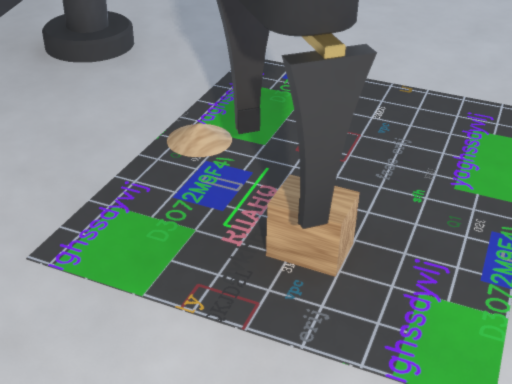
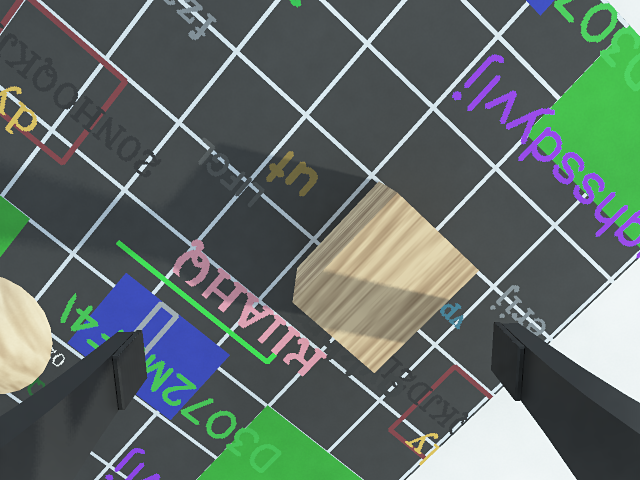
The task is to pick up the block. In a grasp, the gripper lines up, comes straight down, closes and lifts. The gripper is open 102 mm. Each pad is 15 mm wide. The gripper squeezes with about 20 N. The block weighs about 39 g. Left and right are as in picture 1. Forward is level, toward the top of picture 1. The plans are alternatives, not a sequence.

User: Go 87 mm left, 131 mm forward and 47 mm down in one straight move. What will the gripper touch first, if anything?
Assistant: The block

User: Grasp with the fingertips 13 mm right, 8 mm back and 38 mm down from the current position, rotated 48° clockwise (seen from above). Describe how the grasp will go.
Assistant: It's held firmly, and lifts cleanly.

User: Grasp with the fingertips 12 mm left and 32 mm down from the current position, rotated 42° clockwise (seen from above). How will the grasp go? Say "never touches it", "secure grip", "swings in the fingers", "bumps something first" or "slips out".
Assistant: never touches it

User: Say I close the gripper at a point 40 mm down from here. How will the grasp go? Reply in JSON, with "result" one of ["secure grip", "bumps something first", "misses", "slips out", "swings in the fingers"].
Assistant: {"result": "slips out"}

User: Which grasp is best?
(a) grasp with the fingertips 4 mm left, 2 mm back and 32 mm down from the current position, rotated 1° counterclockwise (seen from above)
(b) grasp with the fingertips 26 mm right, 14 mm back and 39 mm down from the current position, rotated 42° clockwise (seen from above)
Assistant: (b)

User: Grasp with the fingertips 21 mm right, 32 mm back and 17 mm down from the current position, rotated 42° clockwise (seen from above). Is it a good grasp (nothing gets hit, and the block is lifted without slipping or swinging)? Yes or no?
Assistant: Yes

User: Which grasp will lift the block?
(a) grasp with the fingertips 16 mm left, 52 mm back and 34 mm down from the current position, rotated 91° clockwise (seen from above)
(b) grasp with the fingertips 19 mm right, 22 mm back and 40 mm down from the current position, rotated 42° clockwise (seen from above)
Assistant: (b)

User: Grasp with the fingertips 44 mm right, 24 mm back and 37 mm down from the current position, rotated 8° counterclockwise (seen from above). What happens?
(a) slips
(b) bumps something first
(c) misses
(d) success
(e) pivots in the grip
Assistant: a

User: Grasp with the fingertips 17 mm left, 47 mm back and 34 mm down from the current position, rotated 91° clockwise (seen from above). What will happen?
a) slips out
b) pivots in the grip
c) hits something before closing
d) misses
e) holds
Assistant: c

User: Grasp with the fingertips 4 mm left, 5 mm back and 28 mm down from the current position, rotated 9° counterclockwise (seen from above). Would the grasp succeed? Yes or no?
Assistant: No
